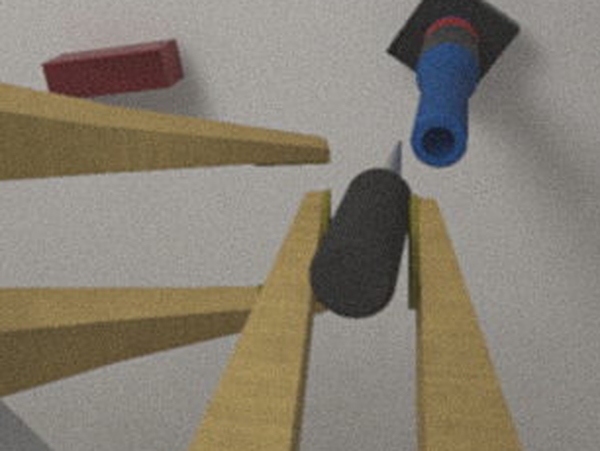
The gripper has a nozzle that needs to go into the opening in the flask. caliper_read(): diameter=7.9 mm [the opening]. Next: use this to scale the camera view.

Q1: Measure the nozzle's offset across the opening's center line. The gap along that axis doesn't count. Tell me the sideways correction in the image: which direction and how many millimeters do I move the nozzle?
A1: Right, 8.7 mm

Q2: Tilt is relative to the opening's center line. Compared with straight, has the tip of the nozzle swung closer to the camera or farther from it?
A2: farther

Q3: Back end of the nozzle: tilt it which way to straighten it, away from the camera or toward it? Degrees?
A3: Away from the camera, 6°

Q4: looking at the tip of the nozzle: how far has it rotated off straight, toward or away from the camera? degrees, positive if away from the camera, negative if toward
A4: +6°
